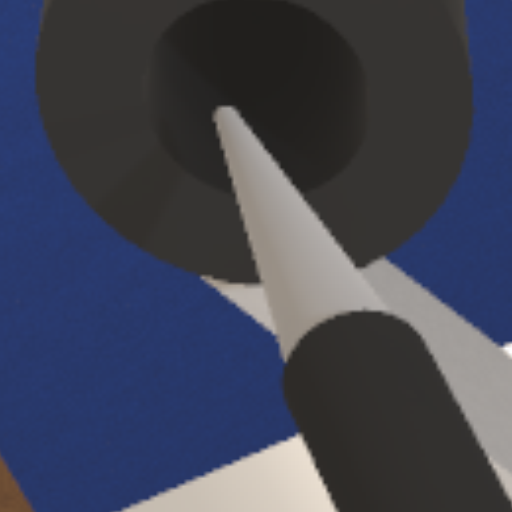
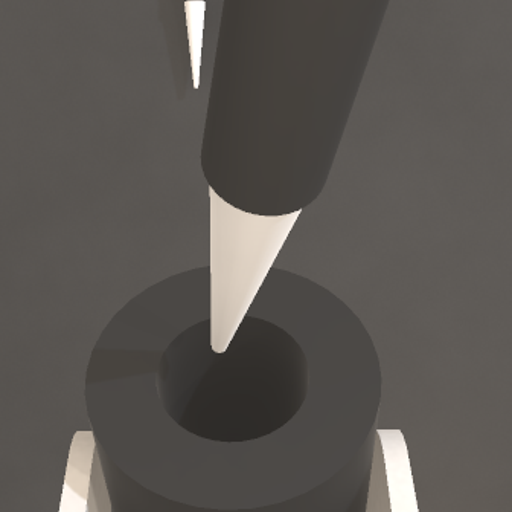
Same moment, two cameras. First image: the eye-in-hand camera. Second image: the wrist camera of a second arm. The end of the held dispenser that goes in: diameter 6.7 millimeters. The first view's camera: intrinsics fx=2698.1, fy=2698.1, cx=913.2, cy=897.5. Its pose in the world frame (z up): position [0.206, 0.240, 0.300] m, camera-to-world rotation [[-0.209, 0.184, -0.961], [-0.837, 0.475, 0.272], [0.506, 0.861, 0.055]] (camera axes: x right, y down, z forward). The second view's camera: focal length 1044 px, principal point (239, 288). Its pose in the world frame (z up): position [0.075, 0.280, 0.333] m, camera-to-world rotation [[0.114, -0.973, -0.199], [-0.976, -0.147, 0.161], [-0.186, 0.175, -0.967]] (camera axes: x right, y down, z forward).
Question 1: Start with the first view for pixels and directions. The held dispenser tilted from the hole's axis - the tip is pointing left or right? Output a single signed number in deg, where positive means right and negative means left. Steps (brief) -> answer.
Tip at (225, 116)
30 mm back along its center line: (368, 398)
If it were straight, that would be at (215, 400)
The difference has a component of 153.2 px right
At about 19.85 px/mm, that's 153.2 / 19.85 = 7.7 mm
Its tail end leans asin(7.7 / 30) = 15° that way, so its tip points left
=> -15
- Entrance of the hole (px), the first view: (258, 99)
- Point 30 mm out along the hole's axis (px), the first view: (253, 377)
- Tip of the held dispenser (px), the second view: (219, 345)
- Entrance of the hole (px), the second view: (232, 375)
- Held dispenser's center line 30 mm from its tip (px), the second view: (269, 140)
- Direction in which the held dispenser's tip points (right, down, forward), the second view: [-0.12, 0.46, 0.88]
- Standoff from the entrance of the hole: 2.3 mm
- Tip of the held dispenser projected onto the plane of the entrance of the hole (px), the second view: (220, 361)
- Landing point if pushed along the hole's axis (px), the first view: (226, 97)
